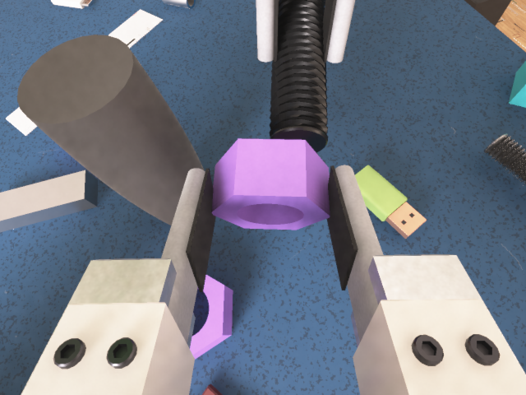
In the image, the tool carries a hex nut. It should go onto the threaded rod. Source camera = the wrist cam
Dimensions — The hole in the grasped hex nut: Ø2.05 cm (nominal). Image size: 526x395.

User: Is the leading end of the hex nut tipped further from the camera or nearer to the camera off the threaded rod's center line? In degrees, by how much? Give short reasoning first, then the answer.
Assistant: Leading end at [271, 165]
10 mm back along its center line: [270, 194]
If it were straight, that would be at [270, 194]
The difference has a component of 0.7 px nearer to the camera
At about 1.0 px/mm, that's 0.7 / 1.0 = 0.7 mm
Its back end leans asin(0.7 / 10) = 4° that way, so its leading end points further from the camera
=> Further, 4°
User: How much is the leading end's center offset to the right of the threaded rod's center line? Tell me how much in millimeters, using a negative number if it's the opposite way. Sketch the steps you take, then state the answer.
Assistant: Leading end at [271, 165], threaded rod at [298, 144]
Gap along the axis ≈ 7.9 mm
Pushed straight on, it lands at [272, 144]
Its miss has a component of 26.0 px to the left
Scale that way ≈ 3.0 px/mm
Offset = 26.0 / 3.0 = 8.7 mm
=> -8.7
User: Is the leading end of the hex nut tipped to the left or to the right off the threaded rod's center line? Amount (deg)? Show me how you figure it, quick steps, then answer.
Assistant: Leading end at [271, 165]
10 mm back along its center line: [270, 194]
If it were straight, that would be at [270, 194]
The difference has a component of 0.2 px to the right
At about 3.17 px/mm, that's 0.2 / 3.17 = 0.1 mm
Its back end leans asin(0.1 / 10) = 1° that way, so its leading end points to the left
=> Left, 1°
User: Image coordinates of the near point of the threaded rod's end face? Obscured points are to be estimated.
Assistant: [299, 130]
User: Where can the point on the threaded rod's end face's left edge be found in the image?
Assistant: [271, 144]
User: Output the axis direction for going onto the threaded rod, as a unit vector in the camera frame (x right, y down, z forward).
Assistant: [0.04, -0.95, 0.31]
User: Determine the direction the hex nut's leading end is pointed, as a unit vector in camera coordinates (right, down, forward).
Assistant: [0.04, -0.93, 0.37]
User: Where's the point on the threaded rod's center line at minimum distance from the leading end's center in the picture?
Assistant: [298, 166]
